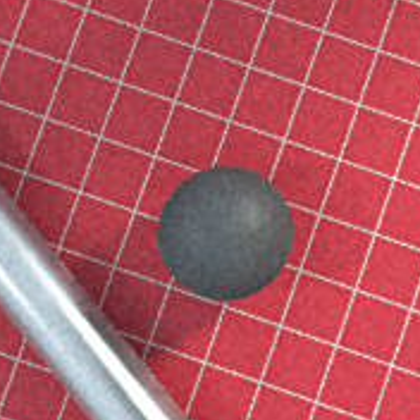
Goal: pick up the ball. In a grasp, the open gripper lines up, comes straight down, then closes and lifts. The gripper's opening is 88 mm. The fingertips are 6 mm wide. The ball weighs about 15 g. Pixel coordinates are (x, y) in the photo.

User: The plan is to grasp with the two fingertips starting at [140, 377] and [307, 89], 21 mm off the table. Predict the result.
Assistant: It's held firmly, and lifts cleanly.
